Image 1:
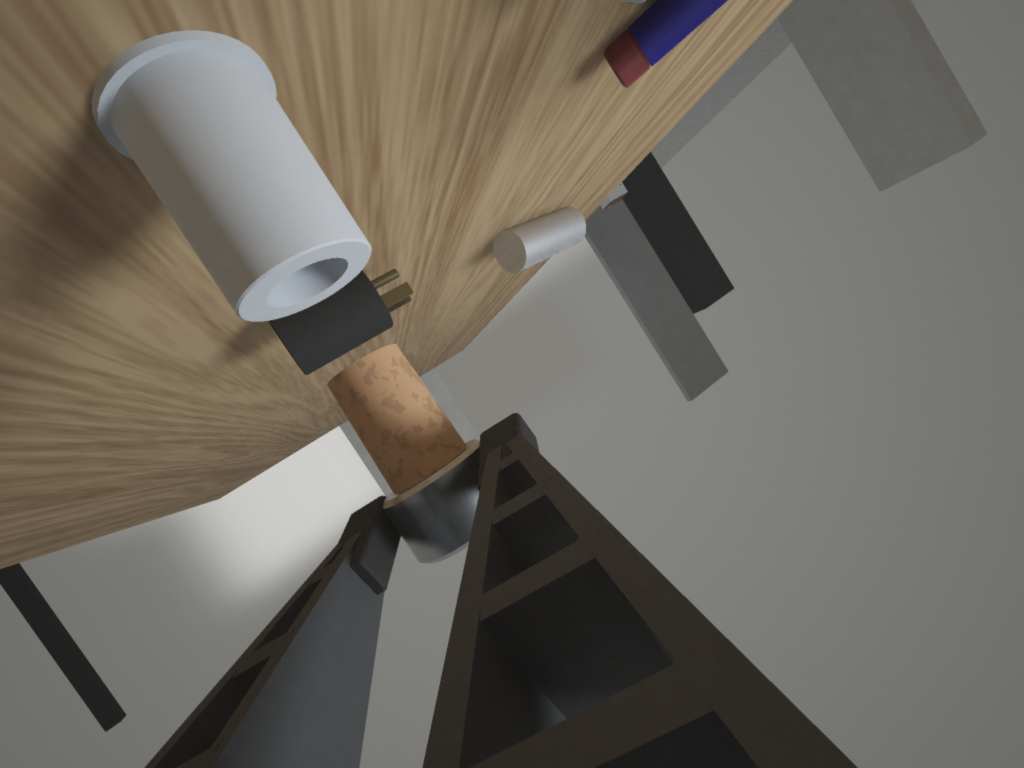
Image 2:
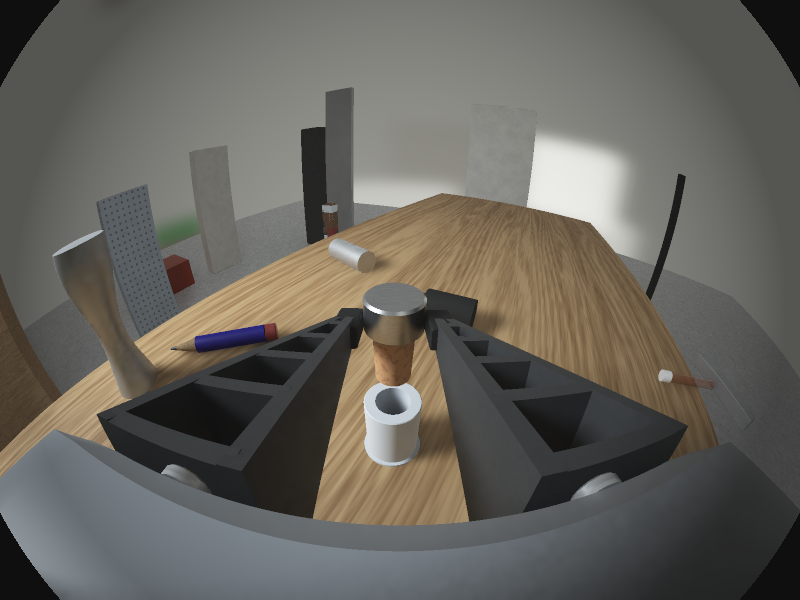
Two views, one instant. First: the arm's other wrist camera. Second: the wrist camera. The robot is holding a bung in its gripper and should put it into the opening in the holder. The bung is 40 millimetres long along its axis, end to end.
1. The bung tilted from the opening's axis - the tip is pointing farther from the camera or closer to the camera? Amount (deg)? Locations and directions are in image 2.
0°
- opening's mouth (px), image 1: [308, 283]
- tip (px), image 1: [362, 364]
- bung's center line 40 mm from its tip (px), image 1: [469, 527]
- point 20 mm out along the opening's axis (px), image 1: [363, 366]
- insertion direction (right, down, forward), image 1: [-0.54, -0.84, -0.04]
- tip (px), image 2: [393, 373]
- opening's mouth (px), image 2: [392, 400]
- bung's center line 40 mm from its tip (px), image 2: [394, 296]
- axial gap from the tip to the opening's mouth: 20 mm
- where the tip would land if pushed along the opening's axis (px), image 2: [392, 401]
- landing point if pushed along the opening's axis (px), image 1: [308, 282]
